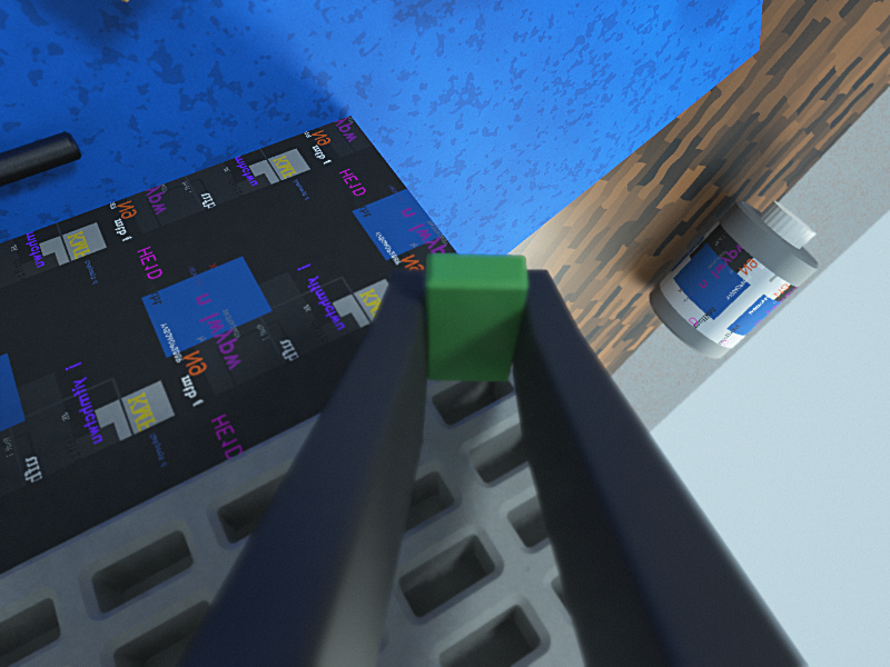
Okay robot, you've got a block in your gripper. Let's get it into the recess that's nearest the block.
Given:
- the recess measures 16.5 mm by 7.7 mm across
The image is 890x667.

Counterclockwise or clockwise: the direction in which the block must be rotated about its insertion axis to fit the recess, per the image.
counterclockwise
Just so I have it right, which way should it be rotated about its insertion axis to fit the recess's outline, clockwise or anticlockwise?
Anticlockwise
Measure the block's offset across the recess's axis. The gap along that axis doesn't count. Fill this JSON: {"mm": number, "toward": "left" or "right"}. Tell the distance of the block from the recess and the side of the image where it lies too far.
{"mm": 1.3, "toward": "left"}
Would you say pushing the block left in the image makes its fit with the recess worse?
Yes
